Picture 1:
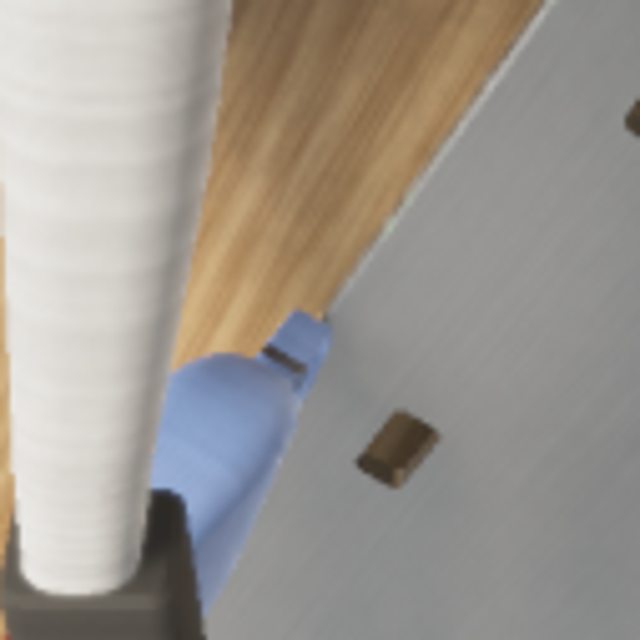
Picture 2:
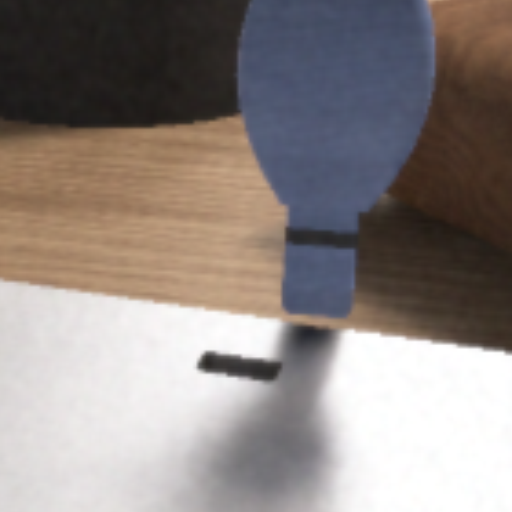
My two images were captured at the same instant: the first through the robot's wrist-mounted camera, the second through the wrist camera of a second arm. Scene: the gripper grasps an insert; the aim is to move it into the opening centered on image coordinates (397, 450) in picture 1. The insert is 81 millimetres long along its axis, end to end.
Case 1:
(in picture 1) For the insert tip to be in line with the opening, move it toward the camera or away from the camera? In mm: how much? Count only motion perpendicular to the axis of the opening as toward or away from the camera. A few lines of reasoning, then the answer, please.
Picture 1: tip at (304, 347), opening at (397, 450)
Picture 2: tip at (315, 312), opening at (238, 366)
Let g be the gap along the axis, d the offset away from picture 1's camera, and s the offset to the right in picture 1
s ≈ -9.2 mm
In picture 1 it looks -6.4 mm out along the axis: 0.62 g + 0.79 d + 0.03 s = -6.4
In picture 2 it looks 5.6 mm out along the axis: 0.9 g - 0.07 d - 0.44 s = 5.6
Solving: g = 1.1 mm, d = -8.6 mm
Final answer: away, 8.6 mm
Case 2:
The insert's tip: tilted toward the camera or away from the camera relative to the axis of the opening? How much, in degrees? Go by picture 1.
away, 4°
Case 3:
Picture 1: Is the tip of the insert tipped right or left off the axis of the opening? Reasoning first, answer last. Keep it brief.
Tip at (304, 347)
20 mm back along its center line: (206, 473)
If it were straight, that would be at (265, 507)
The difference has a component of 64.5 px left
At about 13.84 px/mm, that's 64.5 / 13.84 = 4.7 mm
Its back end leans asin(4.7 / 20) = 14° that way, so its tip points right
Final answer: right
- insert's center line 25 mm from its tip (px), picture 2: (335, 56)
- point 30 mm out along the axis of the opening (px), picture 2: (252, 63)
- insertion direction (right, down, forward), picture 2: [0.03, 0.94, 0.34]
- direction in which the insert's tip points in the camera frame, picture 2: [-0.05, 0.99, 0.12]
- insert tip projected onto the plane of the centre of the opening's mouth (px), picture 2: (314, 323)
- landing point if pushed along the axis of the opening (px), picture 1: (307, 339)
